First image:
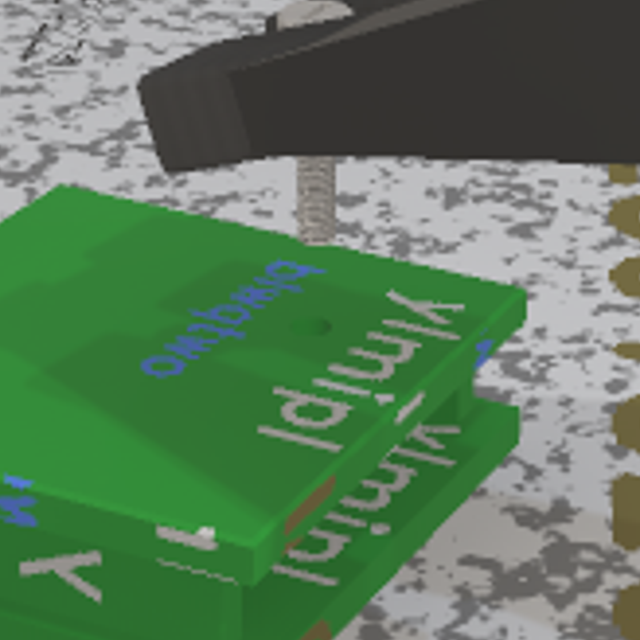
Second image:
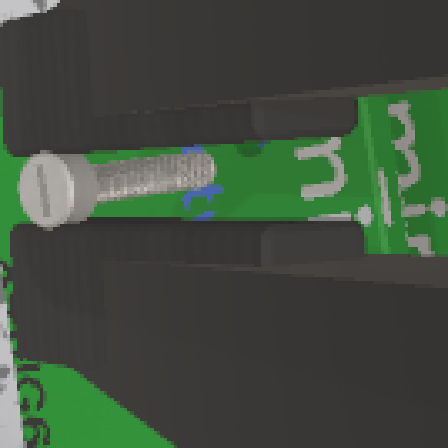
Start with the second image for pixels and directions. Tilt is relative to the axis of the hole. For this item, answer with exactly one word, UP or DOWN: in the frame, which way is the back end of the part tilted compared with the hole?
DOWN
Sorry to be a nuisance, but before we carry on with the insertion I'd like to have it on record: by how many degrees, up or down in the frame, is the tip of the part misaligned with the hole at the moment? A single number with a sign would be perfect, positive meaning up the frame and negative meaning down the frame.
+2°
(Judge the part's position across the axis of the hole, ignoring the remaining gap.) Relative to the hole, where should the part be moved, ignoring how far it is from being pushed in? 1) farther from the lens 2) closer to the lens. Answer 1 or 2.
1
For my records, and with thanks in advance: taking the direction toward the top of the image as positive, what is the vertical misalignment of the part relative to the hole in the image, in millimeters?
-2.3 mm
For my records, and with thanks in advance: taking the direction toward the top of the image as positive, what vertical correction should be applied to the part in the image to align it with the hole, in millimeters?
+2.3 mm
